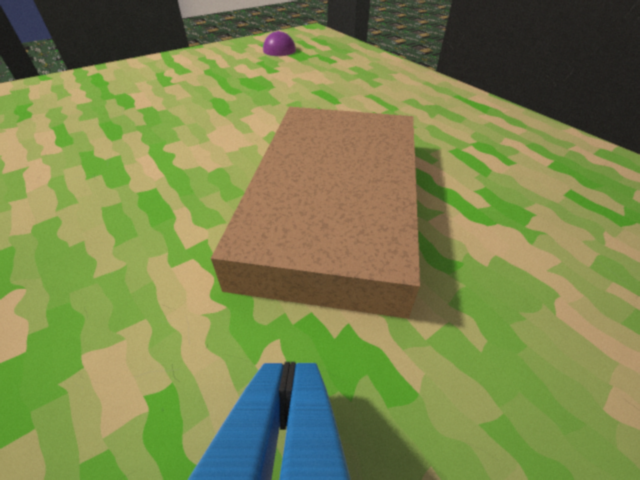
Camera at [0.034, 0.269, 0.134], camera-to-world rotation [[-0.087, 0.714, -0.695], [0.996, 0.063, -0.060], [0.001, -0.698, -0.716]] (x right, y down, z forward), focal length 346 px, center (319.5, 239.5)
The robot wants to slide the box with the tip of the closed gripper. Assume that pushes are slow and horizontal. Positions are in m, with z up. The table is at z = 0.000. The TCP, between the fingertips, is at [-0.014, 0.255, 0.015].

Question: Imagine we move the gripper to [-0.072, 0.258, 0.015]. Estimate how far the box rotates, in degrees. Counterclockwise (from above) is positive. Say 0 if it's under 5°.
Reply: 0
